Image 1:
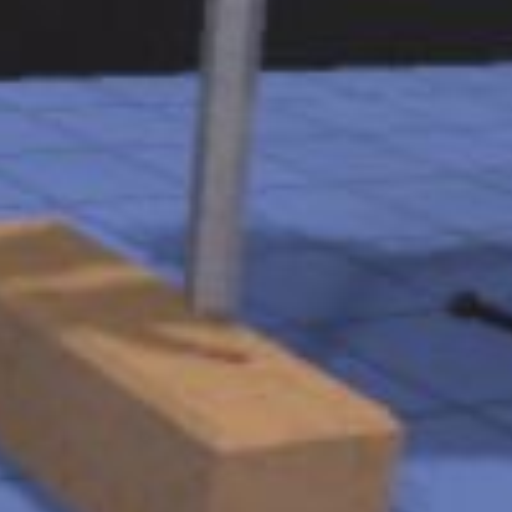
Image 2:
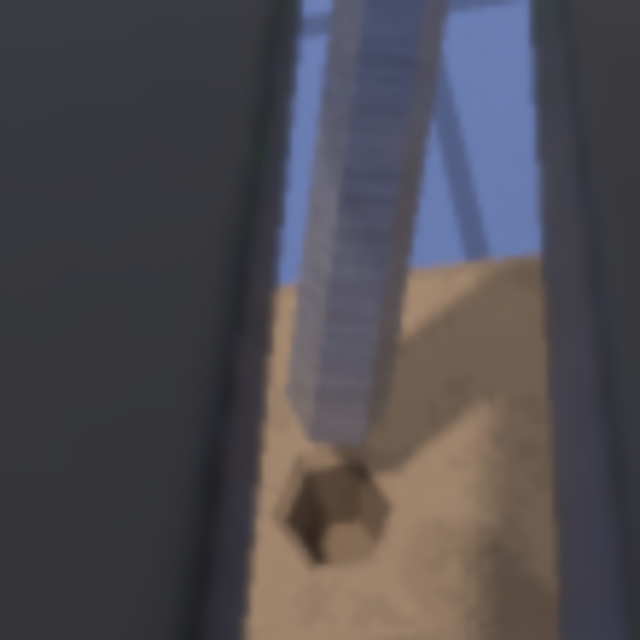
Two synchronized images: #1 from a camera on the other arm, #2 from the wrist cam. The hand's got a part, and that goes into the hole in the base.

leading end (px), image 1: x=209, y=306
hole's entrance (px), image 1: x=223, y=351
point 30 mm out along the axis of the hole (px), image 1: x=265, y=91
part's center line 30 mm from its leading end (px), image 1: x=232, y=36
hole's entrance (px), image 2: x=339, y=506
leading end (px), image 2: x=336, y=403
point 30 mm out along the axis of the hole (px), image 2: x=347, y=207
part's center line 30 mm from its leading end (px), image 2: x=380, y=75
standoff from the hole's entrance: 0.006 m
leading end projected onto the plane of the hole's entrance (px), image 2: x=335, y=455
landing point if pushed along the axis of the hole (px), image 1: x=201, y=353
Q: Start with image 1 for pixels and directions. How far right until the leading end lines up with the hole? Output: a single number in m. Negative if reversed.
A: 0.002
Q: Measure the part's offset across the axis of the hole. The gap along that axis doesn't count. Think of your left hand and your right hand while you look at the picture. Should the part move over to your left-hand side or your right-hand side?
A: It should move over to the right-hand side.
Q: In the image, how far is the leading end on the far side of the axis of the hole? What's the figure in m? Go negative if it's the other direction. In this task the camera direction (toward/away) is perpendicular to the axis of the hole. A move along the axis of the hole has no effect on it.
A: -0.002
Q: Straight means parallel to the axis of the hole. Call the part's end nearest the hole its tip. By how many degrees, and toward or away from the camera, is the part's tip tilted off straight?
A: 2 degrees, toward the camera.
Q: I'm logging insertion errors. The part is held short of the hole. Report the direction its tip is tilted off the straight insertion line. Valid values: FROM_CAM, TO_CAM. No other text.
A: TO_CAM
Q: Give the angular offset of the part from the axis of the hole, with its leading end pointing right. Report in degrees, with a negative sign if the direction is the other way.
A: 4
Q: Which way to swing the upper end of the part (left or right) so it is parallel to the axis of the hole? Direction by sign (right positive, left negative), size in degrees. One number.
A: 4
